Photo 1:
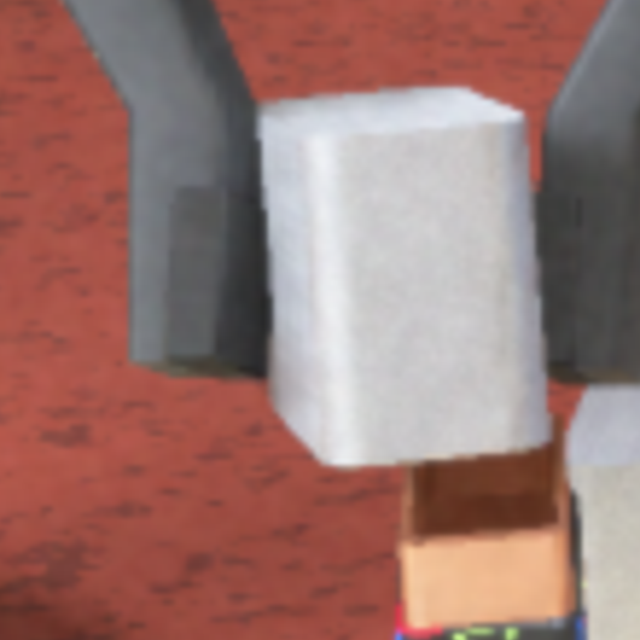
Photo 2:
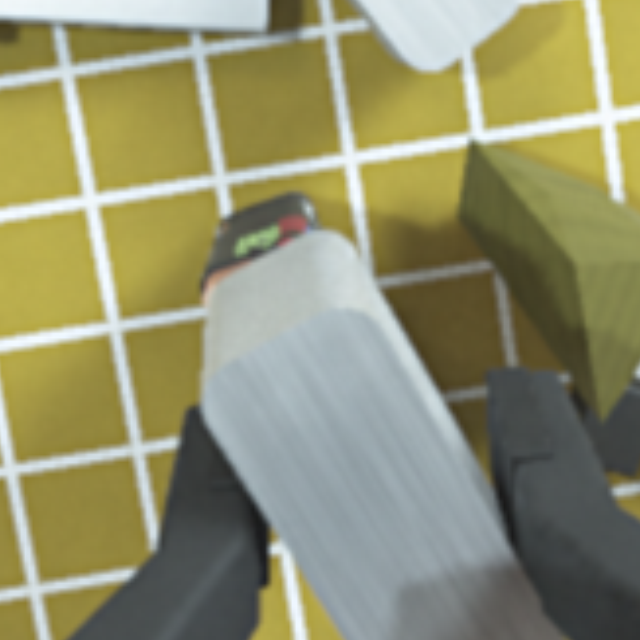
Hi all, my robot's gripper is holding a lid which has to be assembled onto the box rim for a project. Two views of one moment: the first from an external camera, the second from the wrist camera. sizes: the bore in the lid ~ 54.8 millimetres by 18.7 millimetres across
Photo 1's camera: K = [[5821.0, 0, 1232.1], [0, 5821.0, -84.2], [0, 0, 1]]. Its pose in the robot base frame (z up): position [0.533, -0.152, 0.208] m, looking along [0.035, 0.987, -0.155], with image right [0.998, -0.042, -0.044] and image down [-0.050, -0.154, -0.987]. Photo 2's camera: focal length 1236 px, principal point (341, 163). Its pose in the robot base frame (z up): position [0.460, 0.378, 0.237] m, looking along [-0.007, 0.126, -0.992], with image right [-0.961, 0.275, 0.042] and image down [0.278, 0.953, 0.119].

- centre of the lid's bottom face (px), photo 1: (406, 425)
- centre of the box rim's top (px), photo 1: (485, 476)
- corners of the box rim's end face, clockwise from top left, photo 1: (408, 422), (564, 411), (567, 535), (398, 547)
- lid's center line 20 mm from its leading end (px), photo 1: (391, 232)
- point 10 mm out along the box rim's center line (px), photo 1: (478, 382)
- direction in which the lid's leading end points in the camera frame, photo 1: [0.07, 1.00, 0.05]
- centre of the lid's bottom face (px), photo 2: (364, 424)
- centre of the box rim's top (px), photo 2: (315, 433)
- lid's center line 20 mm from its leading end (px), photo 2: (381, 490)
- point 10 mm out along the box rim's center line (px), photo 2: (316, 456)
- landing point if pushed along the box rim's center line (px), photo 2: (361, 411)
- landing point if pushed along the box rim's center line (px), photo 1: (410, 483)
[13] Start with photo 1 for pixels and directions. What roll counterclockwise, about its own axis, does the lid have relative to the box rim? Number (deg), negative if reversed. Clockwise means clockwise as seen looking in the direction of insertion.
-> 9
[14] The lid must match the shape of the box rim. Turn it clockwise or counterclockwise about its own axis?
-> clockwise
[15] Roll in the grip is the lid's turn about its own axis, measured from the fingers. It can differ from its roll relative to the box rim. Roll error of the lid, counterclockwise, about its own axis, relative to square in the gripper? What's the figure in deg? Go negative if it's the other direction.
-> 23
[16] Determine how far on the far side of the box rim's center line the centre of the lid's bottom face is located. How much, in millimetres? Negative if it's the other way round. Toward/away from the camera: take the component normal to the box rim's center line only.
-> -0.4
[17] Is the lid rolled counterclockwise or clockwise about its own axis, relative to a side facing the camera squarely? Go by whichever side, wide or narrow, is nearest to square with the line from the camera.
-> counterclockwise
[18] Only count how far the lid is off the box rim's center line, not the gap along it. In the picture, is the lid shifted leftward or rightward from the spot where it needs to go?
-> It's shifted leftward.
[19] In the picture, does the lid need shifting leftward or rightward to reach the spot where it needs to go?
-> It needs shifting rightward.
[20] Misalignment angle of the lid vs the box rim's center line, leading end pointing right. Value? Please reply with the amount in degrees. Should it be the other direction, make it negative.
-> 1
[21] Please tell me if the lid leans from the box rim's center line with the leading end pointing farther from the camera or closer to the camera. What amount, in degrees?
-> 6° closer
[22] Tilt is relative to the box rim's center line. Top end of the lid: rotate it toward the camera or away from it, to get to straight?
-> Toward
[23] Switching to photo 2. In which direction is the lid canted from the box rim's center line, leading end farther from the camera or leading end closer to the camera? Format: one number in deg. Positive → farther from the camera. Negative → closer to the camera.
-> -6
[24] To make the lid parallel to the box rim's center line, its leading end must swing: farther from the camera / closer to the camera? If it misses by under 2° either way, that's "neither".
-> farther
